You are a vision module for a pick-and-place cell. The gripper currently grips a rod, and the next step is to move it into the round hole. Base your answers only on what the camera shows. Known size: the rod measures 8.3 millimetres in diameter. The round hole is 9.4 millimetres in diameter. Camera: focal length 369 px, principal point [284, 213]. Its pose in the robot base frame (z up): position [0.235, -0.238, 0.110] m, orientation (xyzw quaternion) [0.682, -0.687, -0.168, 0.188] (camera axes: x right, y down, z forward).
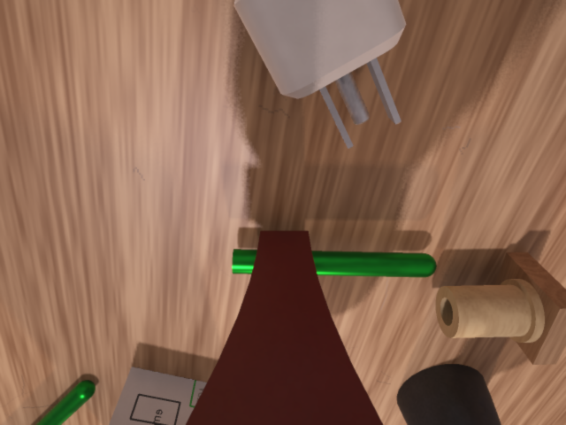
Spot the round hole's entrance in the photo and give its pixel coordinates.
[446, 311]

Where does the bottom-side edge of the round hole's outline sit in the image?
[447, 325]

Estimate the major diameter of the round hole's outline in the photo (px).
28

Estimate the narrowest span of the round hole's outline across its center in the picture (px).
12

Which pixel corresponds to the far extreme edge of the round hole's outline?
[440, 310]

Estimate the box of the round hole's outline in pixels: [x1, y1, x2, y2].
[440, 297, 452, 325]

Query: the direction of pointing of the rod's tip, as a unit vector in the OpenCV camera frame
[1.00, 0.03, 0.04]

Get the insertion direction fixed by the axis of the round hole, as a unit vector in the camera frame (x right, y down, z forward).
[1.00, -0.01, 0.03]

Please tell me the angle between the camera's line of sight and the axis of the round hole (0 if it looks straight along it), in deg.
66

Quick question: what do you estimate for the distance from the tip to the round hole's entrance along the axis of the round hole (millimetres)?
4.3

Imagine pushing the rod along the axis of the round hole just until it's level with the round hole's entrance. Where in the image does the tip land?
[447, 265]

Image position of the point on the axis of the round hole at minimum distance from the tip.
[434, 311]

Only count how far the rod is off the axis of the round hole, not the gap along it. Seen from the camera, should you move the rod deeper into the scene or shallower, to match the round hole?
Deeper

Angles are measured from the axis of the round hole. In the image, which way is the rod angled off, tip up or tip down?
Tip down

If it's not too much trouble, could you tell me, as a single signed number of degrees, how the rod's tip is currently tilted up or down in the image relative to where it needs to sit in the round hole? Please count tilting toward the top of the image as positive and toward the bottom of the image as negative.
-2°

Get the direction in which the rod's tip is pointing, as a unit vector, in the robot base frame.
[-0.04, -1.00, 0.01]

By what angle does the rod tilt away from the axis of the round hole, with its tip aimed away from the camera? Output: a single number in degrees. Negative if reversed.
+1

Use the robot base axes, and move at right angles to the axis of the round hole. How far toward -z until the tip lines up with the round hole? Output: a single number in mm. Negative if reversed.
-6.6

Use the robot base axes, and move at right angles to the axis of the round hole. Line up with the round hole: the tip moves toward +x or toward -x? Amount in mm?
14.9 mm -x

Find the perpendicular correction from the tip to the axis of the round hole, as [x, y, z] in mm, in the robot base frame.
[-14.9, 0.0, 6.6]

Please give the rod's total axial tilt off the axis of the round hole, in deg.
2
